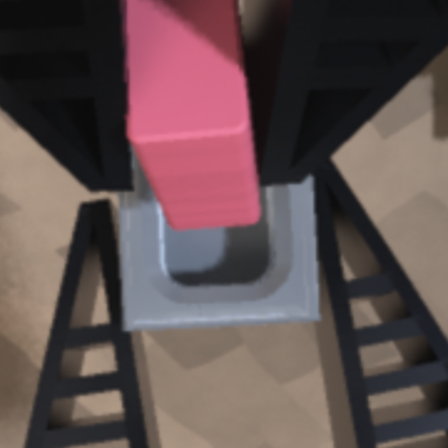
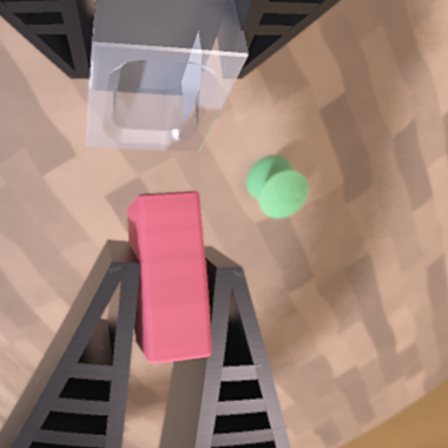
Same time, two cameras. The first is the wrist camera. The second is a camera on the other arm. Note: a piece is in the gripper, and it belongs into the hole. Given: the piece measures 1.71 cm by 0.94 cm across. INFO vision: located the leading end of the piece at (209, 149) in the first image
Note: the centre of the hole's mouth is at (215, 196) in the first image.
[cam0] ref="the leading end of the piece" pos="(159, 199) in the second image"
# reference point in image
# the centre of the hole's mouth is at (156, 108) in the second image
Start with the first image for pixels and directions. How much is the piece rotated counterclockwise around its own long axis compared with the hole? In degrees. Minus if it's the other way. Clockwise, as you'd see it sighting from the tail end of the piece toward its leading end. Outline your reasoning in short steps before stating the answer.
Across its leading end, its midline runs from (164, 153) to (254, 145)
Matched to the hole, that would run from (164, 153) to (254, 146)
So it's rolled about 1° counterclockwise
=> 1

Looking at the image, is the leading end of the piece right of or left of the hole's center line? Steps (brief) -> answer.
Leading end at (209, 149), hole at (215, 196)
Gap along the axis ≈ 15.5 mm
Pushed straight in, it lands at (208, 165)
Its miss has a component of 6.4 px left
Scale that way ≈ 8.3 px/mm
Offset = 6.4 / 8.3 = 0.8 mm
=> left

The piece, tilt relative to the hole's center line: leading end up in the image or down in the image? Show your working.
Leading end at (209, 149)
20 mm back along its center line: (188, 65)
If it were straight, that would be at (210, 119)
The difference has a component of 56.0 px up in the image
At about 11.72 px/mm, that's 56.0 / 11.72 = 4.8 mm
Its tail end leans asin(4.8 / 20) = 14° that way, so its leading end points down in the image
=> down

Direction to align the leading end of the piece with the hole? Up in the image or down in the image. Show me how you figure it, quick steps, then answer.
Leading end at (209, 149), hole at (215, 196)
Gap along the axis ≈ 15.5 mm
Pushed straight in, it lands at (208, 165)
Its miss has a component of 30.6 px up in the image
Scale that way ≈ 8.28 px/mm
Offset = 30.6 / 8.28 = 3.7 mm
=> down

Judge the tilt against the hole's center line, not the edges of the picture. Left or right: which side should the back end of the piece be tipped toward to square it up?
Right
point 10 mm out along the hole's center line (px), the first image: (216, 189)
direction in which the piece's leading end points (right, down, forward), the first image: [0.16, 0.31, 0.94]
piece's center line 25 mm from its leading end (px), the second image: (170, 348)
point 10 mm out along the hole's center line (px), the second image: (158, 159)
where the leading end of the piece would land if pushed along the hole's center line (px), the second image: (156, 119)

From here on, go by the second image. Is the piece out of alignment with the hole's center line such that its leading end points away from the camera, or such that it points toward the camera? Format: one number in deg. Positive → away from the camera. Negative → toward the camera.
-15
